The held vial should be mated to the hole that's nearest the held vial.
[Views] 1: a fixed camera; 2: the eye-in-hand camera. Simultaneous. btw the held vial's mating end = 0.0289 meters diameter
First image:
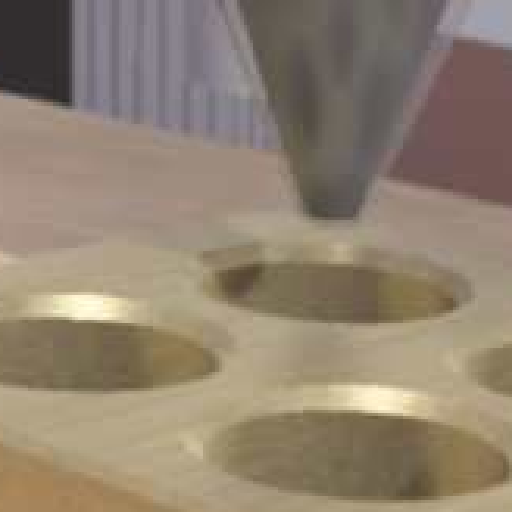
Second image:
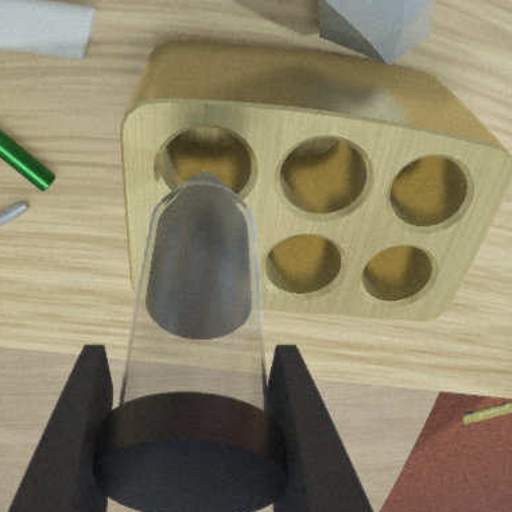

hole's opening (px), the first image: (328, 280)
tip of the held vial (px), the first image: (331, 220)
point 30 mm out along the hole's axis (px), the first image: (339, 19)
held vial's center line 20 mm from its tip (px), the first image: (338, 45)
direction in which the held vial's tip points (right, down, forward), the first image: [-0.11, 0.90, 0.43]
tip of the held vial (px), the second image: (204, 181)
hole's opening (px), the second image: (205, 170)
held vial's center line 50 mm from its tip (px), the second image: (199, 289)
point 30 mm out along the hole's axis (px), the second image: (203, 223)
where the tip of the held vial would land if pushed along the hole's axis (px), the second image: (205, 170)
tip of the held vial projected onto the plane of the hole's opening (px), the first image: (328, 279)
